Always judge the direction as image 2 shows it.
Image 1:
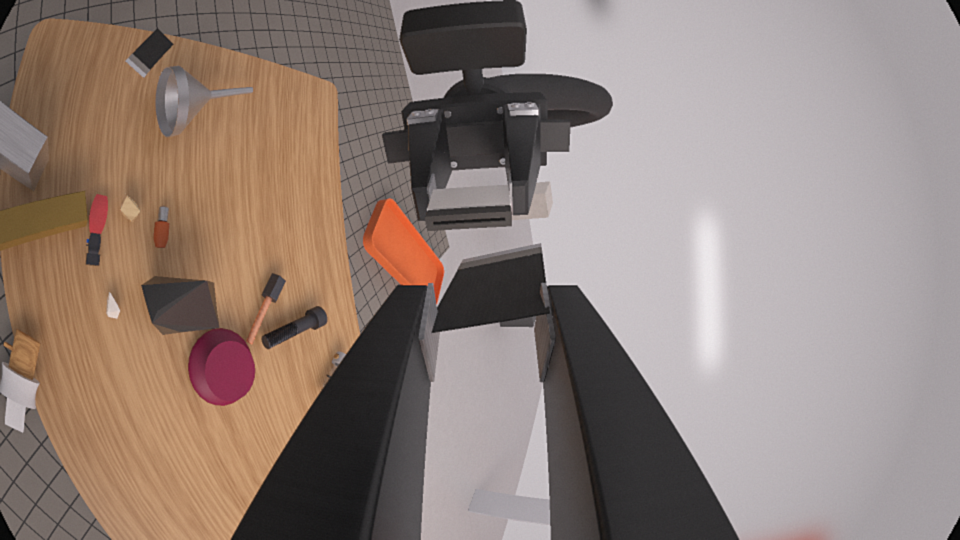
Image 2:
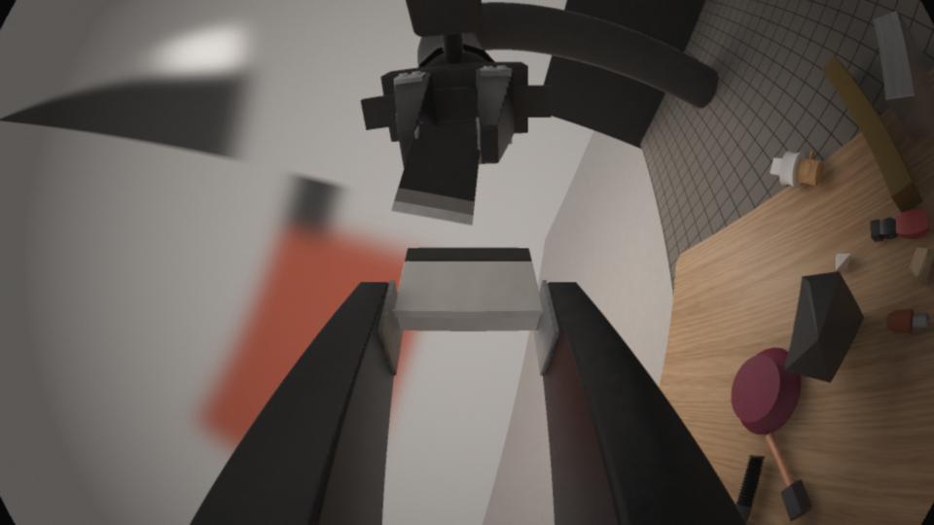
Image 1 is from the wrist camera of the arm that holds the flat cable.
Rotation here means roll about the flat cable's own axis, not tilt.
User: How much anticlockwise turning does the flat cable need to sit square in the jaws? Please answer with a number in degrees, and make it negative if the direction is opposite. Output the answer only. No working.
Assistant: 15
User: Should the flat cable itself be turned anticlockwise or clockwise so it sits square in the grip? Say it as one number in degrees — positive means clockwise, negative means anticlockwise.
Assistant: -15
